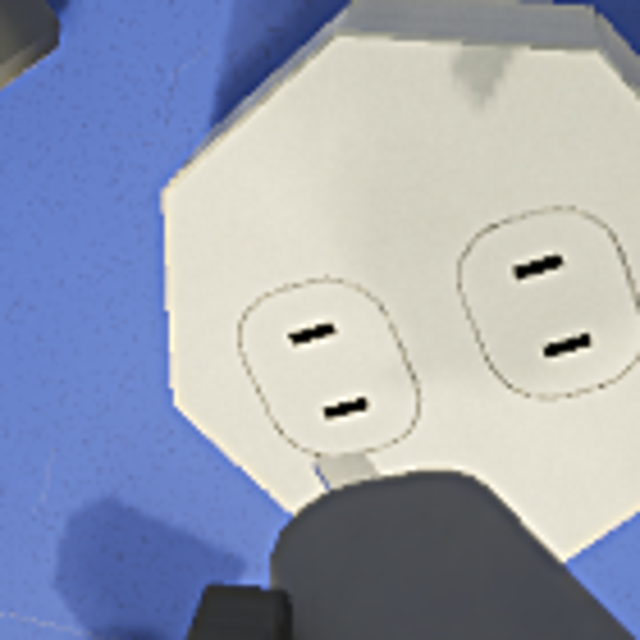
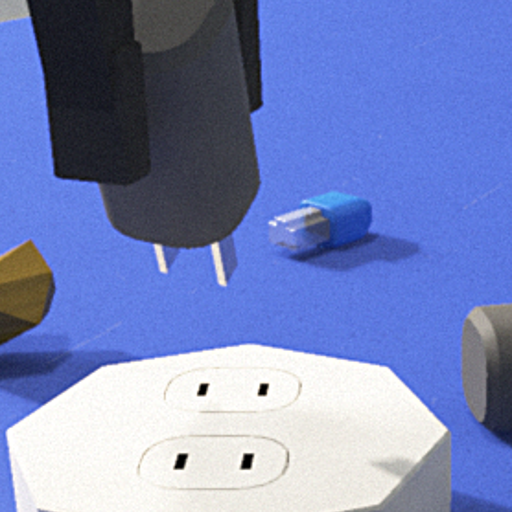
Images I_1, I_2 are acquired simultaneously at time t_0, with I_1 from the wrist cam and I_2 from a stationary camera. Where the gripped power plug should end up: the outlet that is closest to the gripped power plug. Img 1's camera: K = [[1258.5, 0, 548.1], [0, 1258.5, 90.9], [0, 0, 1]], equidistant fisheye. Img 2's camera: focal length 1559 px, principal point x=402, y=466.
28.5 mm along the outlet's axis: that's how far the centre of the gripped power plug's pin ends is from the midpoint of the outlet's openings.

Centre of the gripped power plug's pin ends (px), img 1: x=341, y=504
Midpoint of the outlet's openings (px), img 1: x=329, y=371
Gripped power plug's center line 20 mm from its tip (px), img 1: x=393, y=582
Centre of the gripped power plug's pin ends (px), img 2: x=199, y=269
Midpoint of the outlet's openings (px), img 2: x=233, y=389
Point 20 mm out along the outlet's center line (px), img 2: x=228, y=300
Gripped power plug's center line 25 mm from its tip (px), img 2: x=179, y=175
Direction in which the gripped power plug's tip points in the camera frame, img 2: [0.04, 0.60, 0.80]
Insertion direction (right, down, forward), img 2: [0.00, 0.89, 0.46]
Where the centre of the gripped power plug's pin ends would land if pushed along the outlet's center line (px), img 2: x=208, y=398
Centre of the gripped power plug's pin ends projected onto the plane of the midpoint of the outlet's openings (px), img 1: x=370, y=391
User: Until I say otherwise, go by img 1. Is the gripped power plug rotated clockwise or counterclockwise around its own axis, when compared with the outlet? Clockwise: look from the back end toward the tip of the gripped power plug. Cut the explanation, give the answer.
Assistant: Clockwise
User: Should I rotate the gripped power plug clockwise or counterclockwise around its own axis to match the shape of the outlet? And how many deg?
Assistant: 19° counterclockwise
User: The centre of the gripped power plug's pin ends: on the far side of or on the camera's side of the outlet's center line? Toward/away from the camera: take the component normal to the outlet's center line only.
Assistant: Far side
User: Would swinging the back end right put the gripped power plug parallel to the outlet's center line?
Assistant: No
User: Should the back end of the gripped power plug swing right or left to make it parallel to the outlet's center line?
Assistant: Left
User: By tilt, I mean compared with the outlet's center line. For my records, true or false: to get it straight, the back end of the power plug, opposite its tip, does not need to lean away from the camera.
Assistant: False
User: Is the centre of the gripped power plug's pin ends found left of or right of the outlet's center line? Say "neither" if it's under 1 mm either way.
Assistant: Right
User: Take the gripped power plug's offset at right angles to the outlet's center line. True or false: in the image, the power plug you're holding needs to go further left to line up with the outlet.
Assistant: True
